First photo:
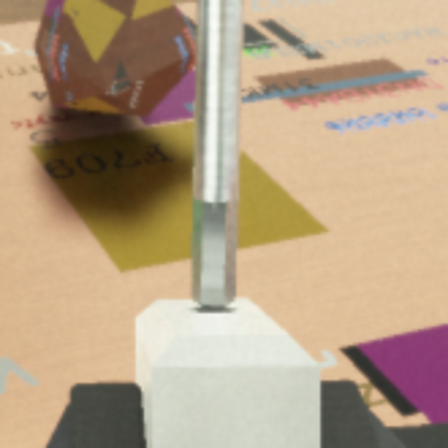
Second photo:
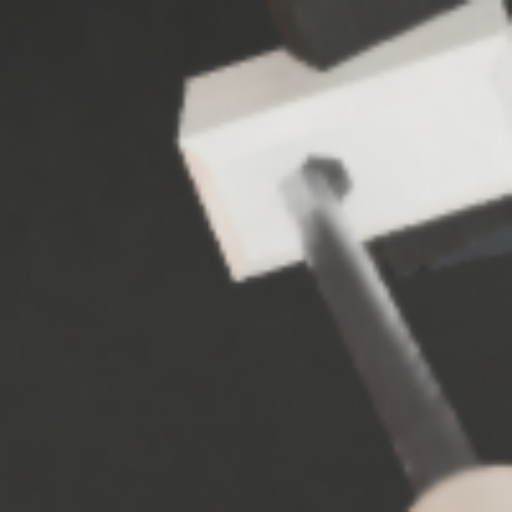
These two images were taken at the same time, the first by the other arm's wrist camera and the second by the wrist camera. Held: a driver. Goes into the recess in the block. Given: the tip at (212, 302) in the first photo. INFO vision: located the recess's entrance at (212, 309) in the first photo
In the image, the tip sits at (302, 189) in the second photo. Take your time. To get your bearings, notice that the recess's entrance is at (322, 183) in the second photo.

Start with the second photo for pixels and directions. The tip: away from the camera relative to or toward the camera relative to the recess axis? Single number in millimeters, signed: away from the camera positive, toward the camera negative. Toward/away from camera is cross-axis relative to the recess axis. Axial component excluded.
0.4

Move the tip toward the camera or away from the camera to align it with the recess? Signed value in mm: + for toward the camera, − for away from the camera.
0.4

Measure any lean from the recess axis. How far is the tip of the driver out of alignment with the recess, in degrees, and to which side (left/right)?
10 degrees, left

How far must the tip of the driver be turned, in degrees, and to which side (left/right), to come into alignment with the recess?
10 degrees, right

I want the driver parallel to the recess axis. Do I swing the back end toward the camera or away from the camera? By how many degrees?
away, 4°

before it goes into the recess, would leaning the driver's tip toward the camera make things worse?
no

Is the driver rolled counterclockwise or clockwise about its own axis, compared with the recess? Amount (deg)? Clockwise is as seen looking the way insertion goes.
clockwise, 8°

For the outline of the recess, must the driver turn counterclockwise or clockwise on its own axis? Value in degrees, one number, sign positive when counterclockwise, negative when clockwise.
8

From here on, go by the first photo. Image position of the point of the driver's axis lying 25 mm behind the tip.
(219, 30)

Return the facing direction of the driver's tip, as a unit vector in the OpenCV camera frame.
[0.00, 0.98, 0.22]

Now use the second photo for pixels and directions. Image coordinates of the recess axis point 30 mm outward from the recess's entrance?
(319, 356)

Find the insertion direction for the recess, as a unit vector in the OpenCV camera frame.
[-0.01, -0.41, 0.91]

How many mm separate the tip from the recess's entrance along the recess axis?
0.5 mm

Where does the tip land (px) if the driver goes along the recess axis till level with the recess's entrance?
(302, 187)

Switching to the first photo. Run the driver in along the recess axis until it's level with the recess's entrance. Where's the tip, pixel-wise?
(213, 307)

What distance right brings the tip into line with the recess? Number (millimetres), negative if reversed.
0.0

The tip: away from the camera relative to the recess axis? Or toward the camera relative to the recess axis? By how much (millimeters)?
away, 1.6 mm
